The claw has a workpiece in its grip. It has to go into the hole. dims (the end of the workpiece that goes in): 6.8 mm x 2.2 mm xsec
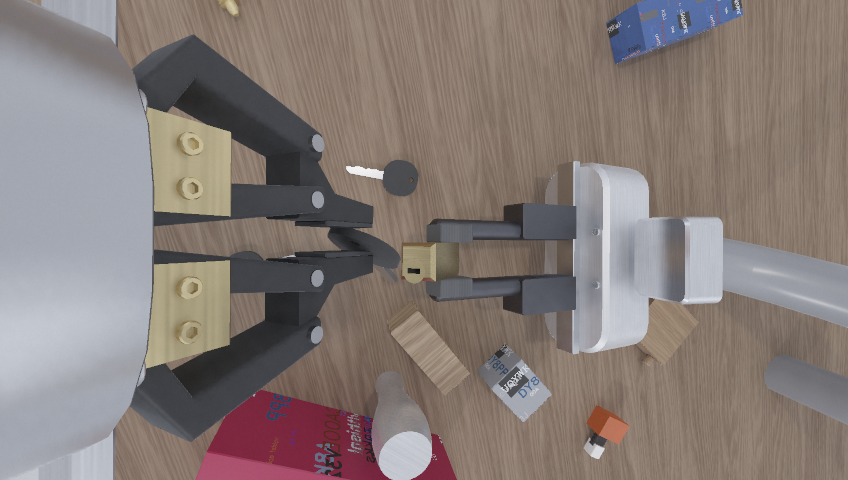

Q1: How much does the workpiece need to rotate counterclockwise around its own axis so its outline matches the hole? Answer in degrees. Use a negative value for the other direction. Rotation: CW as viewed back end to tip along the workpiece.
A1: +13

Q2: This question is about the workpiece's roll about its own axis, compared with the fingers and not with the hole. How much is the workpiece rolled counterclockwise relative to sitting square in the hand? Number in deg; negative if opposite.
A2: -17

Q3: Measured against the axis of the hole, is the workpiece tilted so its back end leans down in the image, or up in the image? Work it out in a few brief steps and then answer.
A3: Tip at [391, 280]
50 mm back along its center line: [354, 236]
If it were straight, that would be at [313, 295]
The difference has a component of 50.7 px up in the image
At about 3.01 px/mm, that's 50.7 / 3.01 = 16.8 mm
Its back end leans asin(16.8 / 50) = 20° that way, so its tip points down in the image
Final answer: Up

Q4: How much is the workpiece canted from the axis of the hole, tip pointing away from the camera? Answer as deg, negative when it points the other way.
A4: +20

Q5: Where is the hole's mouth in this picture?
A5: [413, 271]

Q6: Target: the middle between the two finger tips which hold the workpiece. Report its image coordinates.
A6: [358, 239]

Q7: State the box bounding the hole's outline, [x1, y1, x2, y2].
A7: [407, 268, 420, 273]

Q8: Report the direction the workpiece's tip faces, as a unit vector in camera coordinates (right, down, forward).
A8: [0.16, 0.40, 0.90]

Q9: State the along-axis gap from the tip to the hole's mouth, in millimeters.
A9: 20.8

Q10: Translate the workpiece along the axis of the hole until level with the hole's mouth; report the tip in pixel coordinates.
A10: [412, 276]
